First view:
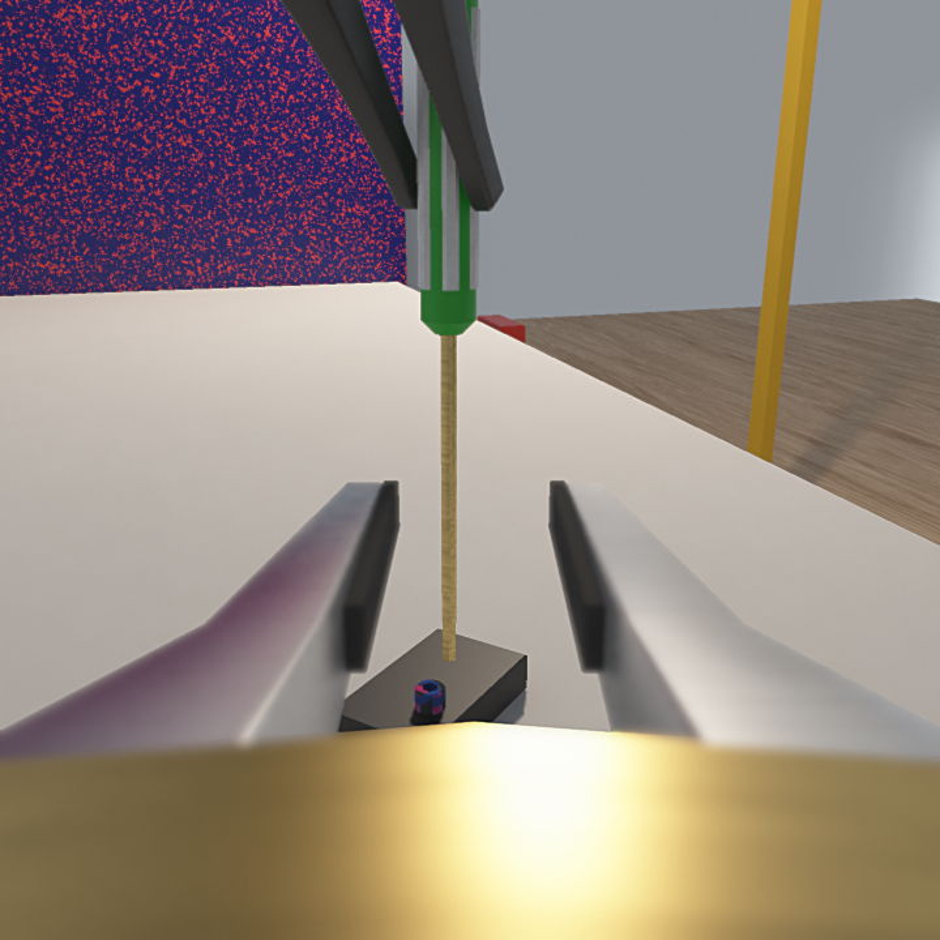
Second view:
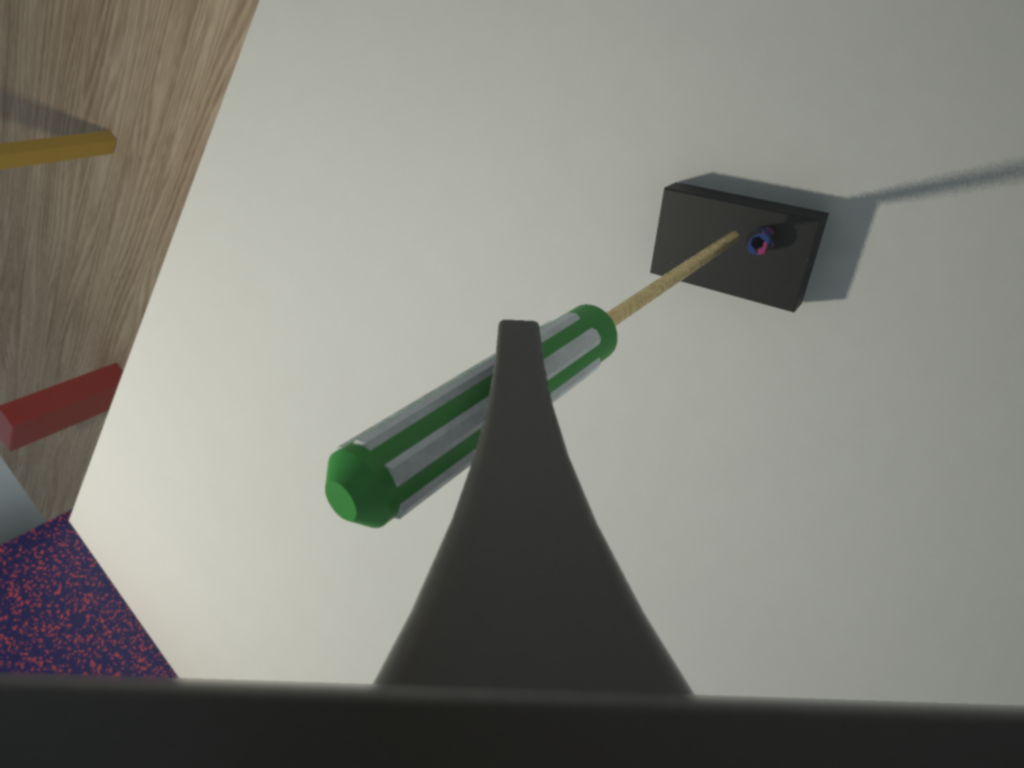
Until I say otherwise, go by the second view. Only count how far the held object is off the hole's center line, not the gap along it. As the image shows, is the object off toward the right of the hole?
No

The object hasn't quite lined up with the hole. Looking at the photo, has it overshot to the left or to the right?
It has overshot to the left.

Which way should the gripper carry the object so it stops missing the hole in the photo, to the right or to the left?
It should carry it to the right.

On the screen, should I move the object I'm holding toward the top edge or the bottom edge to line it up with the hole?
bottom

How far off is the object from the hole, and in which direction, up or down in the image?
2.3 mm up
